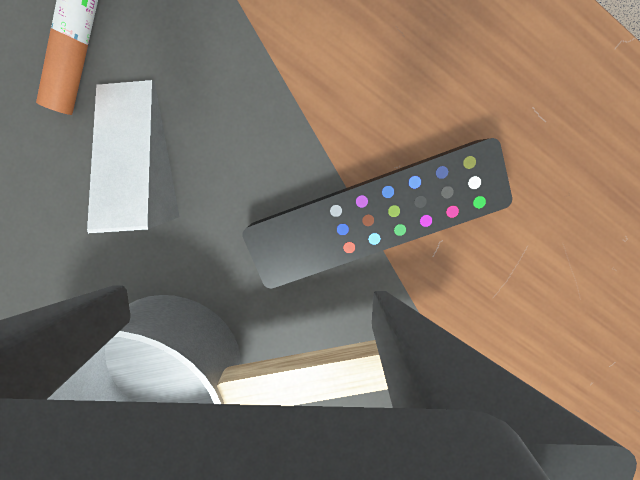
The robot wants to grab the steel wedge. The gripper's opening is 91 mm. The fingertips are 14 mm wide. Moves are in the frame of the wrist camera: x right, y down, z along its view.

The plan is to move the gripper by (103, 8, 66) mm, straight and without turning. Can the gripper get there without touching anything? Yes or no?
Yes

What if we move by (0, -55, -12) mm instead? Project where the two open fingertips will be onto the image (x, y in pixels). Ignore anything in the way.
(106, 145) and (378, 149)

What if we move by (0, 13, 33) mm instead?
(170, 317) and (360, 321)

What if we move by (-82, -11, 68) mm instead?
(60, 261) and (213, 264)

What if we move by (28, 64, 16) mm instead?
(216, 445) and (431, 450)

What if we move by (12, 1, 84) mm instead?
(227, 279) and (369, 281)

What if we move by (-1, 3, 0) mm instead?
(125, 312) and (368, 317)

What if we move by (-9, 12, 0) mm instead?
(105, 335) and (349, 340)

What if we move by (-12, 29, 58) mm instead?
(171, 334) and (334, 338)
